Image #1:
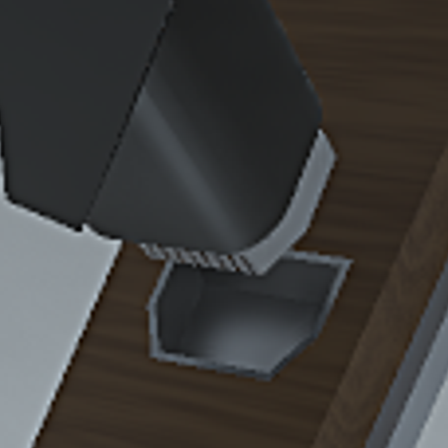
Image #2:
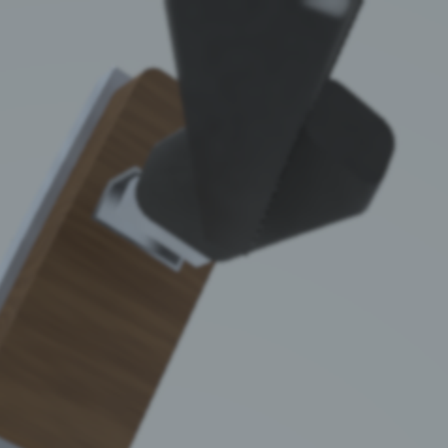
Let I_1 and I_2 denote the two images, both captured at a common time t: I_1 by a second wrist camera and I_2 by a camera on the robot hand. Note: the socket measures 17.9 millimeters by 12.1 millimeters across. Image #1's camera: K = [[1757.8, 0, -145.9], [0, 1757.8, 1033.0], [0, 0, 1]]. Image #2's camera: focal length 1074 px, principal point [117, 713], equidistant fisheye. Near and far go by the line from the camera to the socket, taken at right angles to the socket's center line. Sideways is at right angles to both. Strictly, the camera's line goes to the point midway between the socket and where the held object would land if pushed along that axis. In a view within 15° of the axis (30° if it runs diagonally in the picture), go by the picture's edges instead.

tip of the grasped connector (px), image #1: [229, 208]
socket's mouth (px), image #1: [236, 307]
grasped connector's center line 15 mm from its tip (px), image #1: [173, 122]
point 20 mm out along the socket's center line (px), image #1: [179, 191]
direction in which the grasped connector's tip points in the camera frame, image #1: [0.52, 0.11, 0.85]
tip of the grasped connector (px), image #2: [167, 213]
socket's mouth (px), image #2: [150, 214]
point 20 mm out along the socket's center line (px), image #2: [203, 191]
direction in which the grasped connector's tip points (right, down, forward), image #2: [-0.48, -0.14, 0.87]
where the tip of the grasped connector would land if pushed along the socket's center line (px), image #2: [137, 227]
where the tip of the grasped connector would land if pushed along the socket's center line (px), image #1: [261, 277]
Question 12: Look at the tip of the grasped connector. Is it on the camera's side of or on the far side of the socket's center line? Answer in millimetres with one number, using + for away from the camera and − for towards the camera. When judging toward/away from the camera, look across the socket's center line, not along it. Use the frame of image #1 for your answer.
1.6
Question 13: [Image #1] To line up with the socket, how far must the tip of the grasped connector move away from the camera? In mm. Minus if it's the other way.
-1.6
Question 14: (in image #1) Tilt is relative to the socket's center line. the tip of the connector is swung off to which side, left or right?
right
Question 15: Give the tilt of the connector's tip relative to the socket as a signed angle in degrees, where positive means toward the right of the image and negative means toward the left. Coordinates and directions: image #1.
+5°
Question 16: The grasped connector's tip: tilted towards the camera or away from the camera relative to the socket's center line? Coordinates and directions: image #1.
away
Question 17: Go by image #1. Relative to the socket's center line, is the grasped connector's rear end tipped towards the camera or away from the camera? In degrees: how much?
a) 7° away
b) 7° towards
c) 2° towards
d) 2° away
c
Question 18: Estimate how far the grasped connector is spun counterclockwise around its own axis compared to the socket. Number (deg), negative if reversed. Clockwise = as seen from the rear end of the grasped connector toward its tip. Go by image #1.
0
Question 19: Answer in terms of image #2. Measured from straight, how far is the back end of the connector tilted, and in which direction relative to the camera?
5°, away from the camera
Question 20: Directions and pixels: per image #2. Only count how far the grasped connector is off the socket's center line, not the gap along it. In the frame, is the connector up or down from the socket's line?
It's down from the line in the frame.
